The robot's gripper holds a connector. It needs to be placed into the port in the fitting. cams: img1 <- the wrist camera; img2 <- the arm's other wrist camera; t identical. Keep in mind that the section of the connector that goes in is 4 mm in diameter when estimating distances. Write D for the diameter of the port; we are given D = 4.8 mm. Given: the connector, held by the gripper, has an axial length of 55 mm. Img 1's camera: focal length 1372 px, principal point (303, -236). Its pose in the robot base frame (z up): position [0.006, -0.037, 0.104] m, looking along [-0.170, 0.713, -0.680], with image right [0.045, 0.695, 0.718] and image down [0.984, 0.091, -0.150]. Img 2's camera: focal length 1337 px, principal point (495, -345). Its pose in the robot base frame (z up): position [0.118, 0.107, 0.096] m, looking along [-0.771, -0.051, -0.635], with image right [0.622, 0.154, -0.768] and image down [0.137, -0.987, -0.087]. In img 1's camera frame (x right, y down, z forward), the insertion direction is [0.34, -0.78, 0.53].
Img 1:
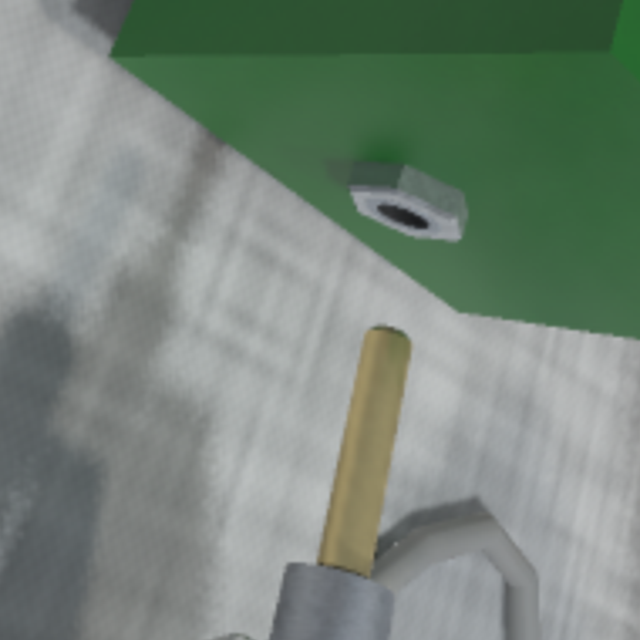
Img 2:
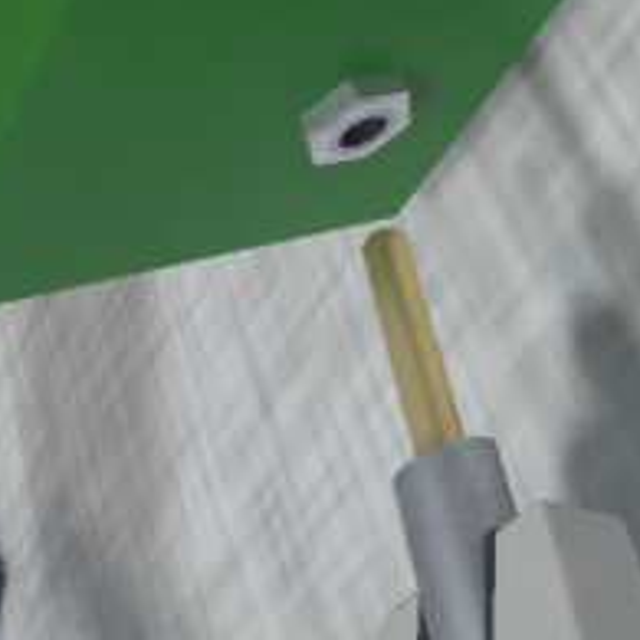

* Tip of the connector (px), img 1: (390, 332)
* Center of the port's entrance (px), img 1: (403, 216)
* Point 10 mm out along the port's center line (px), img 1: (366, 333)
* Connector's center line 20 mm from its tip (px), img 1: (334, 613)
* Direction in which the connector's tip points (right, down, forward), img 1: [0.24, -0.74, 0.63]
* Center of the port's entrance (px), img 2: (363, 131)
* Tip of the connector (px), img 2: (382, 236)
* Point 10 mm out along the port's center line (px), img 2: (407, 233)
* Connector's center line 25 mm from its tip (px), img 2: (473, 567)
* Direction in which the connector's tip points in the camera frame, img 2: [-0.32, -0.64, 0.70]
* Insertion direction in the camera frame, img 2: [-0.44, -0.65, 0.62]
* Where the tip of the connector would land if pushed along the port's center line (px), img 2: (339, 136)
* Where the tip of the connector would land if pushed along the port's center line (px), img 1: (424, 217)
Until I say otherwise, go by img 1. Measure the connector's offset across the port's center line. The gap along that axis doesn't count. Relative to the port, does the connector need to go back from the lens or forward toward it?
Back from the lens, 2 mm.
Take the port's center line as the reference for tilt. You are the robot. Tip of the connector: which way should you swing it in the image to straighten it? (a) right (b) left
a
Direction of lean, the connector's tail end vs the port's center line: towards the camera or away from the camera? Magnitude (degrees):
Towards, 6°
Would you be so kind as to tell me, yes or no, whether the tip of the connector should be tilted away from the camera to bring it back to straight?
No
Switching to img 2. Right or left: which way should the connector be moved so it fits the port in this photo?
right
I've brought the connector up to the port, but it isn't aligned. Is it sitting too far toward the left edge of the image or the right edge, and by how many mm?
The left edge, 2 mm
